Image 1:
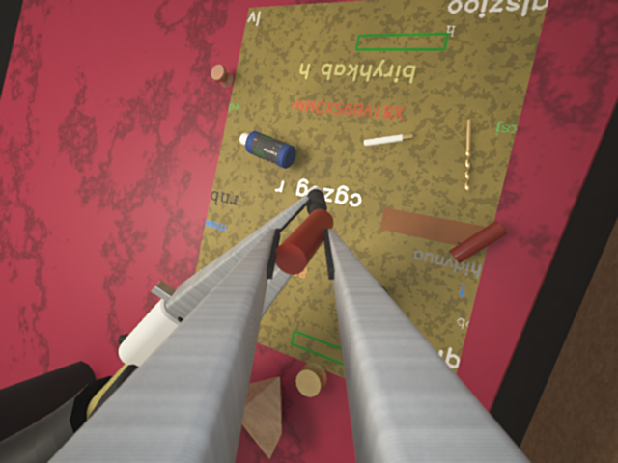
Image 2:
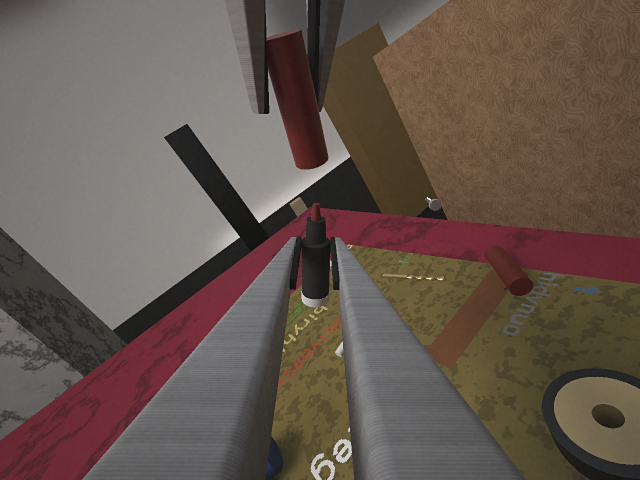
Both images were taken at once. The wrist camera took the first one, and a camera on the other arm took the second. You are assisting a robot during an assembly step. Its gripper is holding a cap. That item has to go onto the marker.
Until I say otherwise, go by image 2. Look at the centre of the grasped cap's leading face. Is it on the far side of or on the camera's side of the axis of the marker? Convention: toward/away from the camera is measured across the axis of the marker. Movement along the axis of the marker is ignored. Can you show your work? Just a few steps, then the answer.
Image 2: leading end at (312, 161), marker at (316, 204)
Image 1: leading end at (321, 221), marker at (318, 217)
Let g be the gap along the axis, d the offset away from image 2's camera, and s the offset to the right in image 2
s ≈ -1.9 mm
In image 2 it looks 18.4 mm out along the axis: 0.95 g + 0.32 d = 18.4
In image 1 it looks 1.5 mm across the axis (right is positive): 0.76 d + 0.65 s = 1.5
Solving: g = 18.2 mm, d = 3.6 mm
Final answer: far side

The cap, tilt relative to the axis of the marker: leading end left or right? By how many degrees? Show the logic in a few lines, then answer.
Leading end at (312, 161)
30 mm back along its center line: (293, 88)
If it were straight, that would be at (312, 84)
The difference has a component of 17.8 px left
At about 2.6 px/mm, that's 17.8 / 2.6 = 6.8 mm
Its tail end leans asin(6.8 / 30) = 13° that way, so its leading end points right
Final answer: 13 degrees right

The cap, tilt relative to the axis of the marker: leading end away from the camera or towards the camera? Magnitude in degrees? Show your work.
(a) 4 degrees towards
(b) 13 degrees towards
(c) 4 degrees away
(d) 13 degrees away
If it were straight, the cap would be seen about 79° from end-on
It's seen about 66° from end-on
Its tail end leans 79 - 66 = 13° towards the camera, so its leading end points away from the camera
Final answer: d

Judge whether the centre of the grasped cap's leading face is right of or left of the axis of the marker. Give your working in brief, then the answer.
Leading end at (312, 161), marker at (316, 204)
Gap along the axis ≈ 18.2 mm
Pushed straight on, it lands at (312, 201)
Its miss has a component of 4.1 px left
Scale that way ≈ 2.19 px/mm
Offset = 4.1 / 2.19 = 1.9 mm
Final answer: left
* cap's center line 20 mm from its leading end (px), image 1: (310, 235)
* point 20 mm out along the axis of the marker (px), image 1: (319, 229)
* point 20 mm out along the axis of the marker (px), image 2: (316, 158)
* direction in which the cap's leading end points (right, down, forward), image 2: [0.21, 0.76, 0.62]
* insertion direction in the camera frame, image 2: [-0.01, 0.90, 0.43]
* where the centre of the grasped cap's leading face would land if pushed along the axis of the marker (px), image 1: (319, 211)
